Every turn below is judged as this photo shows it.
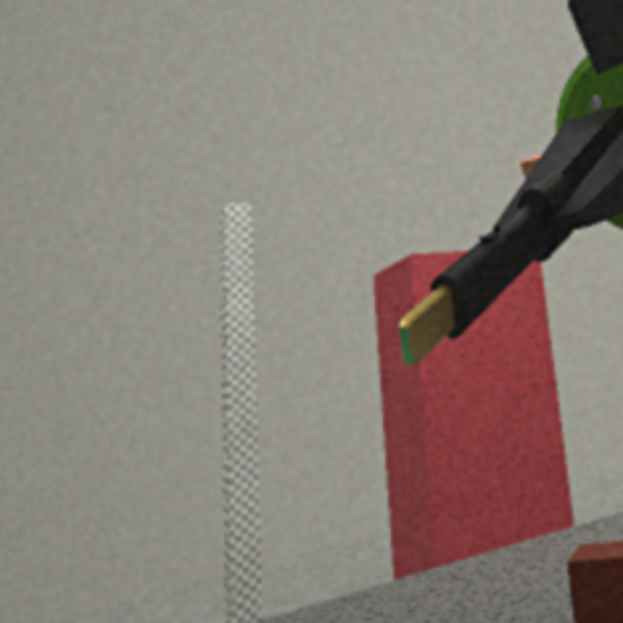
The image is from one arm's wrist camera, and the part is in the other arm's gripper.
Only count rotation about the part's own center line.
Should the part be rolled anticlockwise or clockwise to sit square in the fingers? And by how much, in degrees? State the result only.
Anticlockwise, 17 degrees

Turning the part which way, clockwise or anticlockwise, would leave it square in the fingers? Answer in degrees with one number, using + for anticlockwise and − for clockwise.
+17
